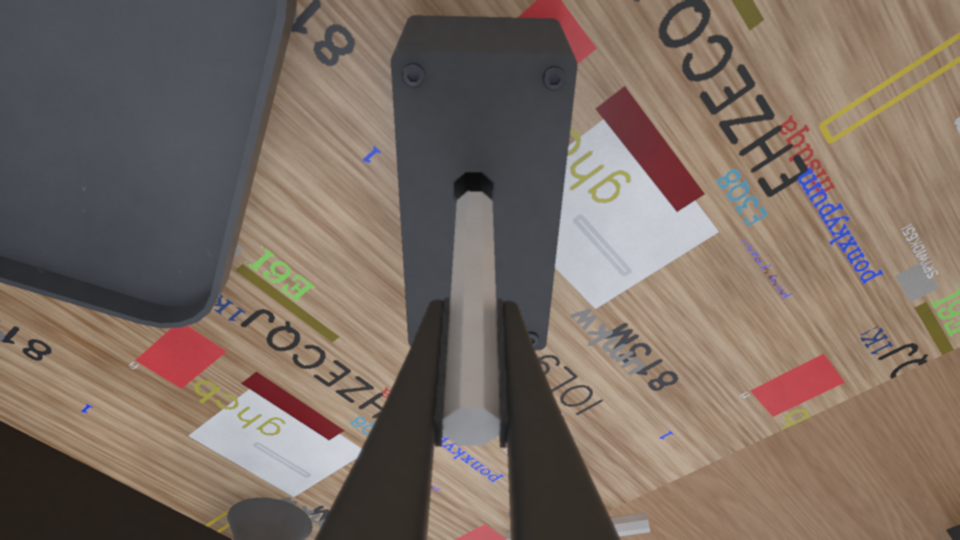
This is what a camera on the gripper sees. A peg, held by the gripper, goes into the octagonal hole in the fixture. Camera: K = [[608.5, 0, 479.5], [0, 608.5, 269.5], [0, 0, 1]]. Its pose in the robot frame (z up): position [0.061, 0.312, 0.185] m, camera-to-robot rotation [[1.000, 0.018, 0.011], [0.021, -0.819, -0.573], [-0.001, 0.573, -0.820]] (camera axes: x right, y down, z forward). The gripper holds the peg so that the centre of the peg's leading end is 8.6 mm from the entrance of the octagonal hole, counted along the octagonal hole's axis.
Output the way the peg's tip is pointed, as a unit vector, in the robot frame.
[0.00, 0.00, -1.00]

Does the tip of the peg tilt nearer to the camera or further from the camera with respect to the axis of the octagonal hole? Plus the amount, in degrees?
0 degrees

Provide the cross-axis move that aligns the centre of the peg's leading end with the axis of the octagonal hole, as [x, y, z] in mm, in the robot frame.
[-0.4, 0.4, 0.0]

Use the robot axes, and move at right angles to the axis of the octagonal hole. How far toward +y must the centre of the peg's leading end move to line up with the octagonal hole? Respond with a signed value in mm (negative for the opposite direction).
0

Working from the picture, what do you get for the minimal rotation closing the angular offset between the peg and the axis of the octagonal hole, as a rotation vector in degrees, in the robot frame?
[0, 0, 0]

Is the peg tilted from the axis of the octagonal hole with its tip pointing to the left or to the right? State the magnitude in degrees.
0 degrees
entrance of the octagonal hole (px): x=473, y=190
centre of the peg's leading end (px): x=474, y=207
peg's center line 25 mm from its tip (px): x=473, y=261
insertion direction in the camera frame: [0.00, -0.57, 0.82]
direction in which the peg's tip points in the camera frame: [0.00, -0.58, 0.82]
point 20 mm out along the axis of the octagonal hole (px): x=472, y=228
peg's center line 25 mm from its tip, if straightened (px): x=473, y=261
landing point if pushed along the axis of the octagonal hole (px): x=474, y=192
